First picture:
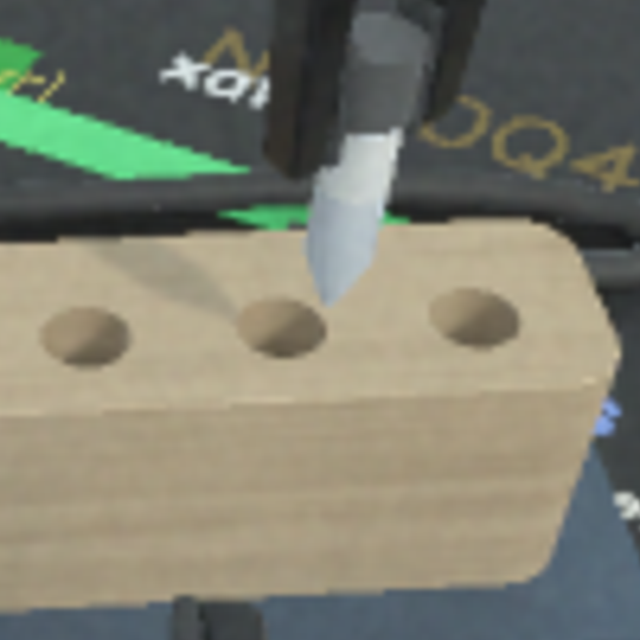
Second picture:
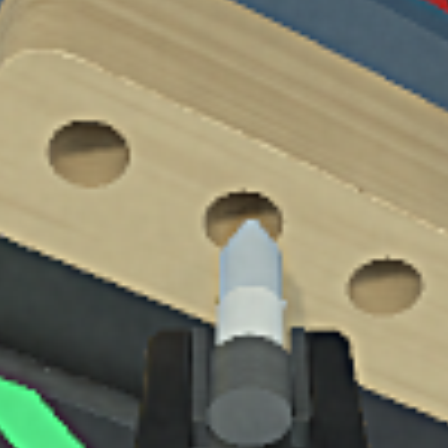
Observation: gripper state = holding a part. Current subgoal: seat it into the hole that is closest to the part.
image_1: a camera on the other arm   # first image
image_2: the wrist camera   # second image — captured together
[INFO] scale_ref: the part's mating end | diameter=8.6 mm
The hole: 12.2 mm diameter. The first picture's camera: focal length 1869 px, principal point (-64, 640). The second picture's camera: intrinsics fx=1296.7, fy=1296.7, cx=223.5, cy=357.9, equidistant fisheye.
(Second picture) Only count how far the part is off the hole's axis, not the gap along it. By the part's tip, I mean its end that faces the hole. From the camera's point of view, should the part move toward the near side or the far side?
Toward the far side.
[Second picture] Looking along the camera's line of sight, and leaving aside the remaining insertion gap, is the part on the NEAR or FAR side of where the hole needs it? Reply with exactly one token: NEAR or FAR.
NEAR
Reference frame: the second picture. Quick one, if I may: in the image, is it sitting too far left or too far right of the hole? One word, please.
right
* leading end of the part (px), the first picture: (328, 300)
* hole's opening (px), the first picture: (280, 327)
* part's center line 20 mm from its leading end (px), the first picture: (355, 167)
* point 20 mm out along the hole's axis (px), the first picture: (301, 204)
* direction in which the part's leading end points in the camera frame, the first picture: [0.00, 0.65, 0.76]
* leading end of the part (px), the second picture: (251, 224)
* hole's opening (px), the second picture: (243, 223)
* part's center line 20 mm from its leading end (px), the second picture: (250, 320)
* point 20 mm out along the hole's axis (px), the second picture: (244, 312)
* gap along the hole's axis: 10.9 mm
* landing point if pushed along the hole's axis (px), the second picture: (250, 178)
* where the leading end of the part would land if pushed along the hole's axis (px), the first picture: (316, 365)
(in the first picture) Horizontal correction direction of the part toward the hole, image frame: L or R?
L
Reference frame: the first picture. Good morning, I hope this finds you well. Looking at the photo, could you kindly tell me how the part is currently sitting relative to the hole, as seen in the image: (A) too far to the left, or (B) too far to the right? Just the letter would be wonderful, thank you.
B
